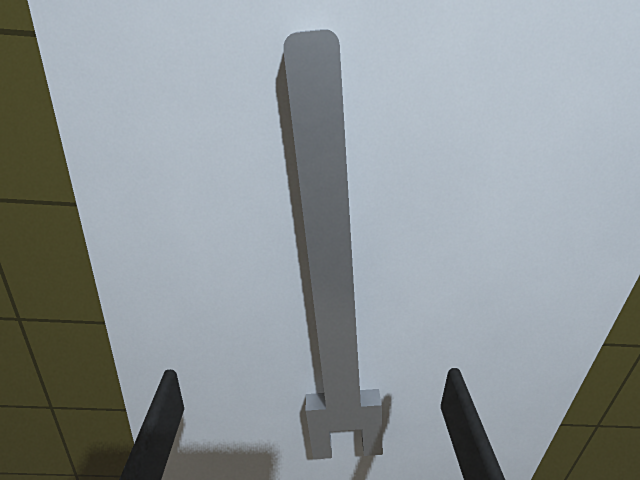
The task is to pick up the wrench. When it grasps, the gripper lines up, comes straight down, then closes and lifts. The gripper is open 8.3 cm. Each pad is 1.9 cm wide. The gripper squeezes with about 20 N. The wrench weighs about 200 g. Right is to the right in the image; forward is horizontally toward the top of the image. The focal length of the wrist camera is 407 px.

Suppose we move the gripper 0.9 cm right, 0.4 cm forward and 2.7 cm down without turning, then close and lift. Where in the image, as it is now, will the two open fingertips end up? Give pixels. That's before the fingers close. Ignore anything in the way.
(224, 322) and (447, 322)

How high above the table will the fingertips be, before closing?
0.8 cm

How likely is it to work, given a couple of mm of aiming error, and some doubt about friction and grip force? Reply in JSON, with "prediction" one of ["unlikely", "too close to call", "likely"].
{"prediction": "too close to call"}
